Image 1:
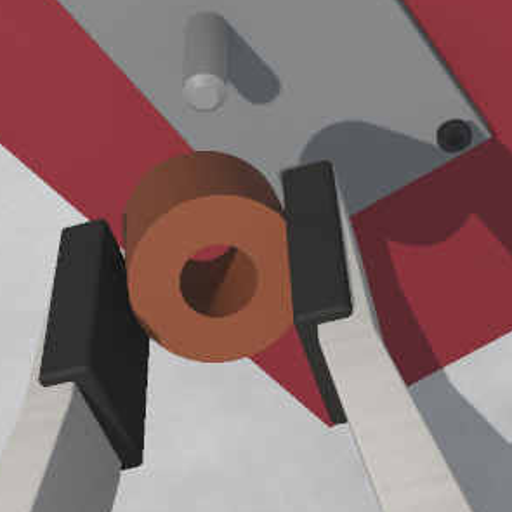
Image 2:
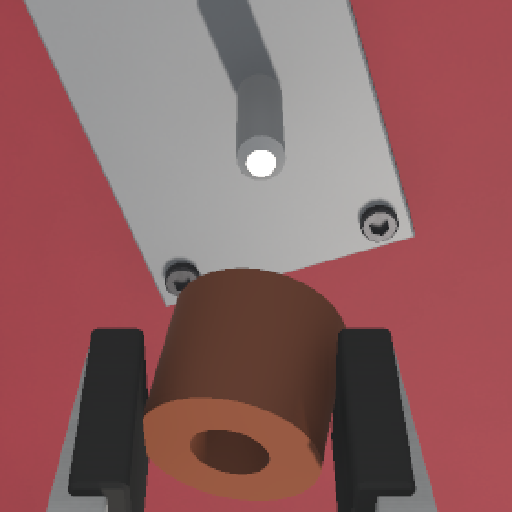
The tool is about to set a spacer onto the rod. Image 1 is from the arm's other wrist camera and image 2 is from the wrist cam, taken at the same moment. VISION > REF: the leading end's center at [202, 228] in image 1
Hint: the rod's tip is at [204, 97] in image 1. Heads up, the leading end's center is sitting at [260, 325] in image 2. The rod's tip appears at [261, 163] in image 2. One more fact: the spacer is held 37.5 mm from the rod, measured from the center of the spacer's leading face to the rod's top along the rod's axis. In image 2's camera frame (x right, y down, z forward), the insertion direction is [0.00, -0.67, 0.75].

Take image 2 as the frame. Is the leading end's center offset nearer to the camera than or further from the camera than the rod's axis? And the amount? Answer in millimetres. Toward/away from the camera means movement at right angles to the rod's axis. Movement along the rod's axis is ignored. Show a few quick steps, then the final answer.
Image 2: leading end at [260, 325], rod at [261, 163]
Image 1: leading end at [202, 228], rod at [204, 97]
Let g be the gap along the axis, d the offset away from image 2's camera, and s the offset to the right in image 2
s ≈ -0.7 mm
In image 2 it looks 20.2 mm out along the axis: 0.48 g + 0.88 d = 20.2
In image 1 it looks 17.8 mm out along the axis: 0.53 g - 0.8 d + 0.3 s = 17.8
Solving: g = 37.6 mm, d = 2.4 mm
=> further, 2.4 mm
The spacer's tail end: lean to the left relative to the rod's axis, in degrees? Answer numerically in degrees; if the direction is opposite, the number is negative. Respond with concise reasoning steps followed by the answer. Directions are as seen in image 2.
Leading end at [260, 325]
10 mm back along its center line: [245, 388]
If it were straight, that would be at [261, 374]
The difference has a component of 17.0 px to the left
At about 8.15 px/mm, that's 17.0 / 8.15 = 2.1 mm
Its tail end leans asin(2.1 / 10) = 12° that way, so its leading end points to the right
=> 12
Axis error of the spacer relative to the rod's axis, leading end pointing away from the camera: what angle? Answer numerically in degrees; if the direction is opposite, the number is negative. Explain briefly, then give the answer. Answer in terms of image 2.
Leading end at [260, 325]
10 mm back along its center line: [245, 388]
If it were straight, that would be at [261, 374]
The difference has a component of 16.6 px further from the camera
At about 6.33 px/mm, that's 16.6 / 6.33 = 2.6 mm
Its tail end leans asin(2.6 / 10) = 15° that way, so its leading end points nearer to the camera
=> -15
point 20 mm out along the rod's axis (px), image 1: [204, 168]
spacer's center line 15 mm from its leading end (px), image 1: [214, 267]
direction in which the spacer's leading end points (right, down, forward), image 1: [-0.11, -0.39, 0.91]
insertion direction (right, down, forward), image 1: [0.00, -0.67, 0.75]
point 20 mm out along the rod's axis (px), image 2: [263, 235]
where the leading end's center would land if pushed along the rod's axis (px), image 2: [256, 177]
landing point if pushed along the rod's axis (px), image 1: [203, 85]
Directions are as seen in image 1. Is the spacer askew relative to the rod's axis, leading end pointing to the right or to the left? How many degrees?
left, 6 deg
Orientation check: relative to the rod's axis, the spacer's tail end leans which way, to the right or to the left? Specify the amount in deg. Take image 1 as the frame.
right, 6 deg
